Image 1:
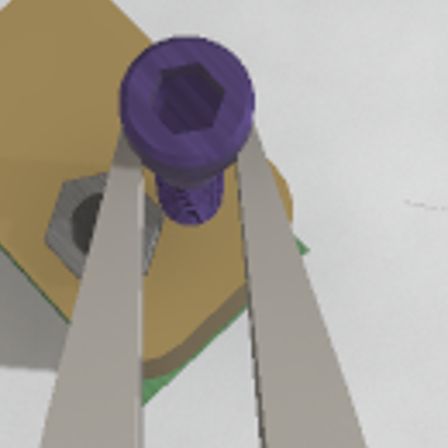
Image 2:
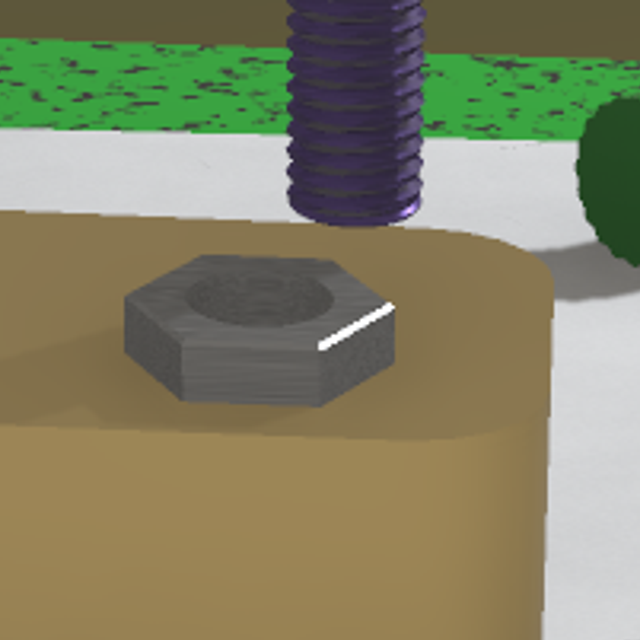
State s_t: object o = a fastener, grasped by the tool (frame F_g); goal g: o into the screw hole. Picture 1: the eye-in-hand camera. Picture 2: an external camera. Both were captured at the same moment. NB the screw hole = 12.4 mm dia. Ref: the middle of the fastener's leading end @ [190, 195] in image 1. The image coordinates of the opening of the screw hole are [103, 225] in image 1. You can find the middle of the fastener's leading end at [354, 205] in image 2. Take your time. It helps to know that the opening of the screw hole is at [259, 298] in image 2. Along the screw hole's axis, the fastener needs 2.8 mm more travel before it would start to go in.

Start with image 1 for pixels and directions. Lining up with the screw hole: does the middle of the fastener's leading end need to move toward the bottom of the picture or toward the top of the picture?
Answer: Down
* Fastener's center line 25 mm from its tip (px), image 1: [189, 165]
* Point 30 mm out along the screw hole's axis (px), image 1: [90, 193]
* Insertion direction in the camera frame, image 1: [0.05, 0.28, 0.96]
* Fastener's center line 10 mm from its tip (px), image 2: [355, 94]
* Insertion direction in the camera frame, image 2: [-0.06, 0.87, 0.49]
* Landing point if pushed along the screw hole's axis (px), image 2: [354, 235]
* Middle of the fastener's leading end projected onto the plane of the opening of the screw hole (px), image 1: [190, 198]
